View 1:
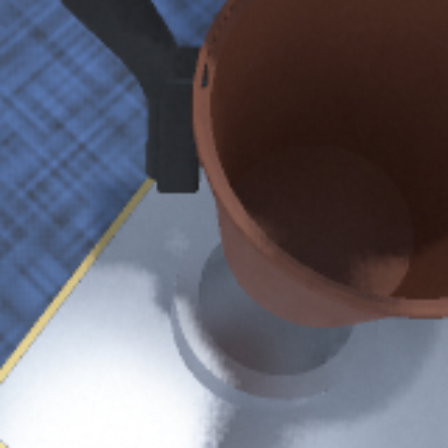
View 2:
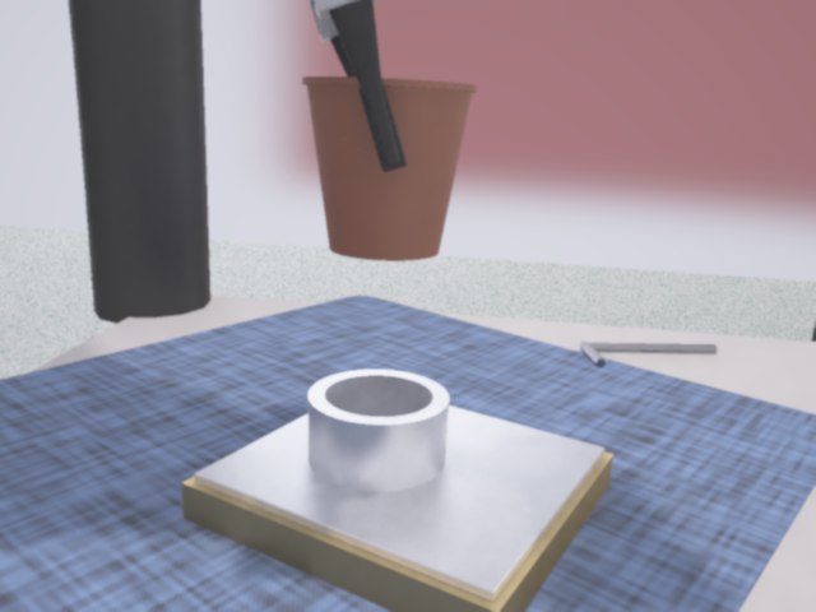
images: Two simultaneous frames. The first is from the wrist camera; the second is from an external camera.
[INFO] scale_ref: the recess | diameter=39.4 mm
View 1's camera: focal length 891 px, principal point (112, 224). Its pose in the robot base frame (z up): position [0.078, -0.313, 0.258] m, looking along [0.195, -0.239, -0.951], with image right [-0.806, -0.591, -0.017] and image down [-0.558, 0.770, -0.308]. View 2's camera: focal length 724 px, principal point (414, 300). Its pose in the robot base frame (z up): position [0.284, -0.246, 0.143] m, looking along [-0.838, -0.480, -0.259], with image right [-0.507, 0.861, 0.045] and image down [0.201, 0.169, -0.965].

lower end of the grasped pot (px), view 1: (318, 231)
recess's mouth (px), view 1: (278, 296)
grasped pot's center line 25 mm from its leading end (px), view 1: (350, 185)
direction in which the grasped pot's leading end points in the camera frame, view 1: [0.01, 0.31, 0.95]
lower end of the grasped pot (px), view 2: (384, 250)
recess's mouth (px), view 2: (379, 394)
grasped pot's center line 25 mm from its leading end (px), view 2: (387, 176)
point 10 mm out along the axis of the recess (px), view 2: (380, 368)
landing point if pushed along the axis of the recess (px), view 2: (379, 395)
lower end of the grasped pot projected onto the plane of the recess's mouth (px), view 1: (274, 296)
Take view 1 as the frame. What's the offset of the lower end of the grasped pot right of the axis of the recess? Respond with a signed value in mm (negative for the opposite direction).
-0.9
